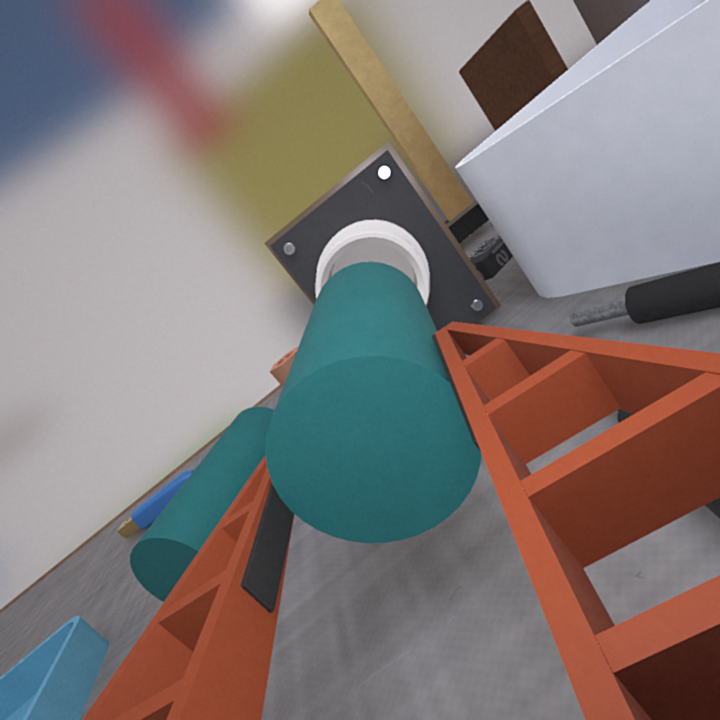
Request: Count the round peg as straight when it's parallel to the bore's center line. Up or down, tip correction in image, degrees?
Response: Down 2°
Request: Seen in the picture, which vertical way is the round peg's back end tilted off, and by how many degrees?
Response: Down, 2°
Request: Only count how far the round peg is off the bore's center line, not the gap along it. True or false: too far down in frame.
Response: True
